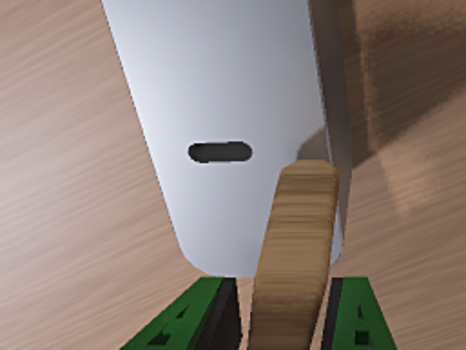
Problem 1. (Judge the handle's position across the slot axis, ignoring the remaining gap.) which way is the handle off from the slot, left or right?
right

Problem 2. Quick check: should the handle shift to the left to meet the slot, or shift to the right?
It should shift to the left.

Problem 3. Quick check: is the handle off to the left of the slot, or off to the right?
It's off to the right.

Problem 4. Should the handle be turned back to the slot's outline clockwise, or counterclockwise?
counterclockwise
